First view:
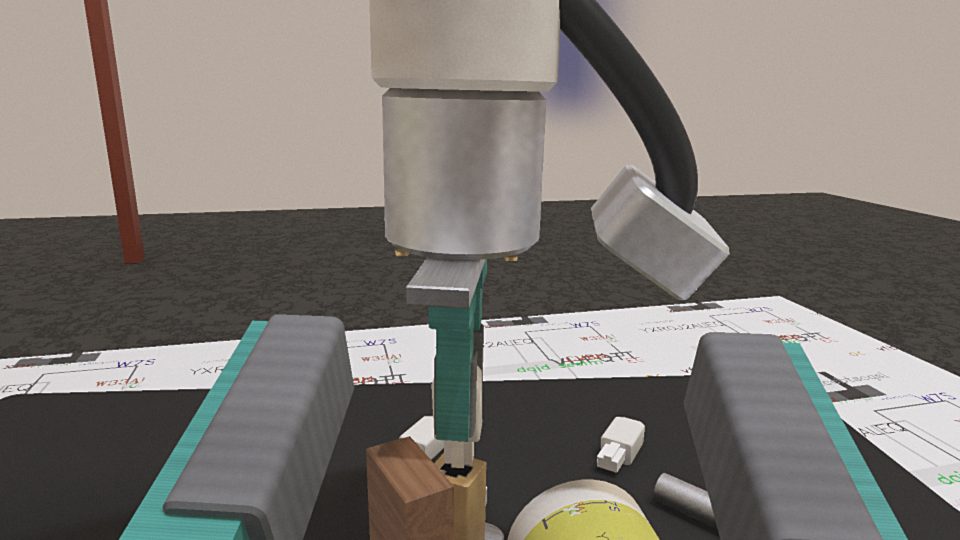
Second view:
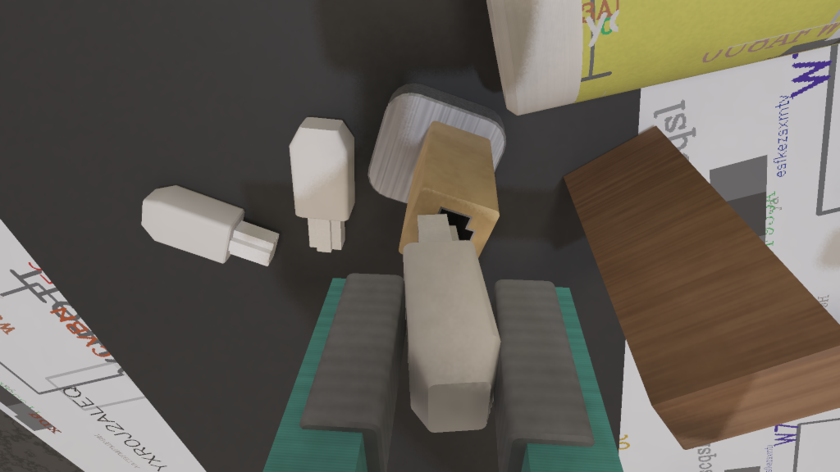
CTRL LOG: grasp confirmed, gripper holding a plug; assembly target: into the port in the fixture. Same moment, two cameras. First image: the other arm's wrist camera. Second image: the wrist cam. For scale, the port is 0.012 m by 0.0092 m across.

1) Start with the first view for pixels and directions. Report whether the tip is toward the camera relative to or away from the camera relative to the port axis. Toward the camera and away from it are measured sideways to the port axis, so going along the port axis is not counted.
away
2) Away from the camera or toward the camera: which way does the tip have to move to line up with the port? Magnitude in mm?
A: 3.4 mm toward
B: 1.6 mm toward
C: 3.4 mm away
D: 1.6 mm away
A
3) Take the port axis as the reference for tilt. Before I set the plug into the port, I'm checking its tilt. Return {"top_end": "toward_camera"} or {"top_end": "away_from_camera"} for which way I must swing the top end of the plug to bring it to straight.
{"top_end": "away_from_camera"}
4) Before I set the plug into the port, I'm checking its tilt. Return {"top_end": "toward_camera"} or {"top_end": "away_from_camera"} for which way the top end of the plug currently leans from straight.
{"top_end": "toward_camera"}
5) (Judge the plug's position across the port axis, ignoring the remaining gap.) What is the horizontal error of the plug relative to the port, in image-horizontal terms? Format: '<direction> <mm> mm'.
right 1.3 mm
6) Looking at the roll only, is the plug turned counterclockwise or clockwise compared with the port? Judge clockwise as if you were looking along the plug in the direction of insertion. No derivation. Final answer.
counterclockwise
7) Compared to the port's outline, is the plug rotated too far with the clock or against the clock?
against
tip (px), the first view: [459, 459]
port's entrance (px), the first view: [456, 468]
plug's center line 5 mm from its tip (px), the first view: [459, 449]
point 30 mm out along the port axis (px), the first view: [456, 403]
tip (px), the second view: [431, 234]
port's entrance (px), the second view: [447, 233]
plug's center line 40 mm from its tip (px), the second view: [453, 372]
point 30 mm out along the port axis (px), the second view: [442, 323]
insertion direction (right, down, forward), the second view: [0.08, -0.56, 0.82]
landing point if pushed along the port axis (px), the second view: [432, 229]
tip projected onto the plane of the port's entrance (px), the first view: [459, 463]
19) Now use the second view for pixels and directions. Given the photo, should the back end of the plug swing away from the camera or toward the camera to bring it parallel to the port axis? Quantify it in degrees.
0°
